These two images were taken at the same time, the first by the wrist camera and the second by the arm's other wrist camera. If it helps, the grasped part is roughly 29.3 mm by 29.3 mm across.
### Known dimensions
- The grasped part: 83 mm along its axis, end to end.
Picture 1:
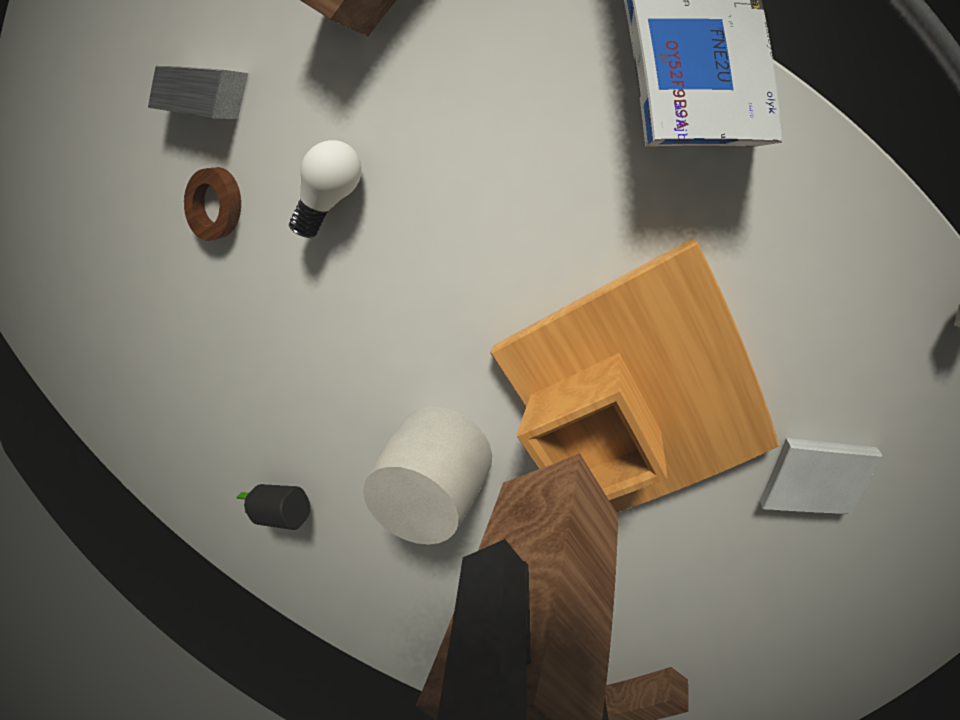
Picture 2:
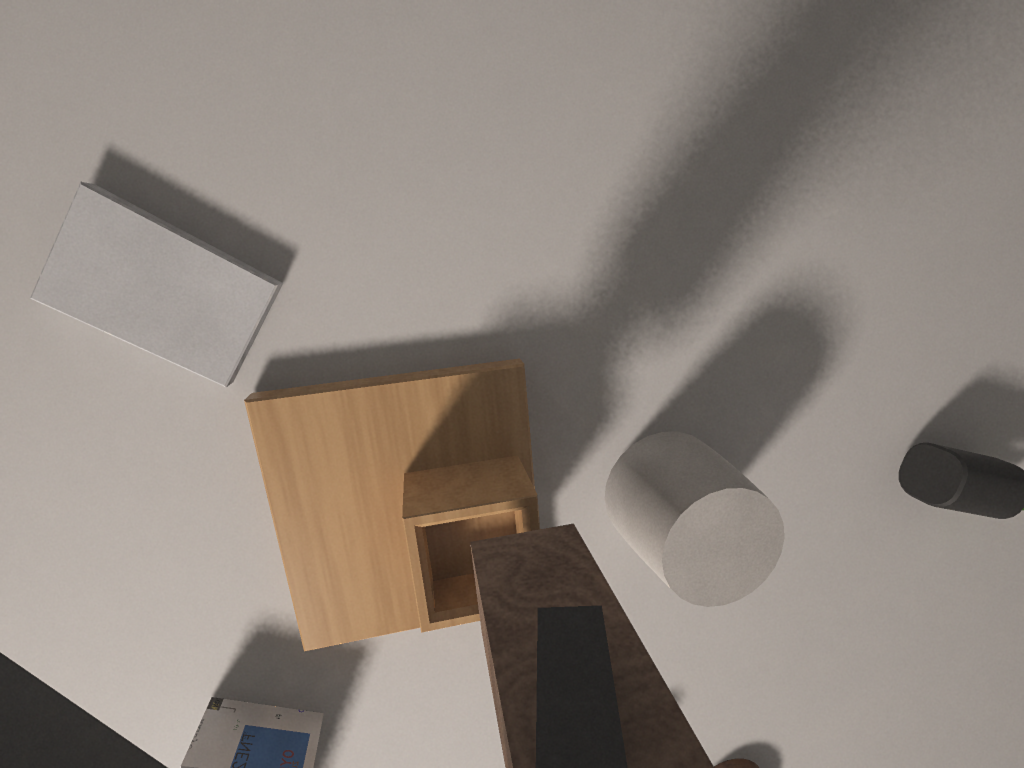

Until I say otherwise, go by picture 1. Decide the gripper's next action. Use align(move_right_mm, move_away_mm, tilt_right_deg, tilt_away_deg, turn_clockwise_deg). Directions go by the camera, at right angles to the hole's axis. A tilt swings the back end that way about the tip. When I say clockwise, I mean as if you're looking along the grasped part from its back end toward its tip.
align(9.1, -9.0, 0, 0, 0)
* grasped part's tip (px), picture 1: (561, 499)
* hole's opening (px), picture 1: (593, 458)
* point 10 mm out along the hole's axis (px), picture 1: (591, 476)
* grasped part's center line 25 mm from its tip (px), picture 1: (550, 553)
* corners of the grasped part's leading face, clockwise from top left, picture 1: (503, 482), (579, 453), (618, 515), (545, 538)
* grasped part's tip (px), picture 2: (526, 577)
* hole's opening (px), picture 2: (478, 565)
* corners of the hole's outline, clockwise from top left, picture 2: (421, 530), (522, 512), (530, 597), (435, 616)
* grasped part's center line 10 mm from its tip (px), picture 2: (534, 600)
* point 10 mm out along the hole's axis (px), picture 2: (482, 585)
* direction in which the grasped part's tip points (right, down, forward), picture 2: [-0.18, -0.25, 0.95]
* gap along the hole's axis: 13.5 mm
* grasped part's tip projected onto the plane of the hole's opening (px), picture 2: (517, 551)
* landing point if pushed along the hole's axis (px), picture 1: (565, 475)
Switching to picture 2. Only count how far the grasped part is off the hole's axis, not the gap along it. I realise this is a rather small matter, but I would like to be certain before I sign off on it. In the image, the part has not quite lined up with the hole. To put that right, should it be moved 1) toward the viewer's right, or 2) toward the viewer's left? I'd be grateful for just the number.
2
